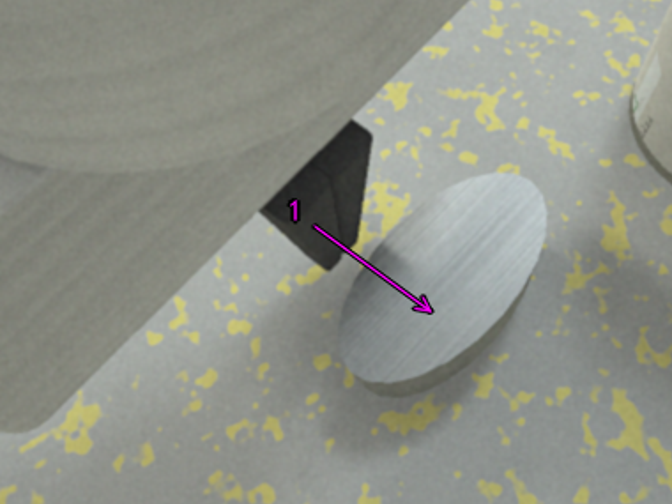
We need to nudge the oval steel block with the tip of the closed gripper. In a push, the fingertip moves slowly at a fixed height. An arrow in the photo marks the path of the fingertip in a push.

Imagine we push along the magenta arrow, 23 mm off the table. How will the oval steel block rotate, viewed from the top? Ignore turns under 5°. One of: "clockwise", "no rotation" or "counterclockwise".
counterclockwise
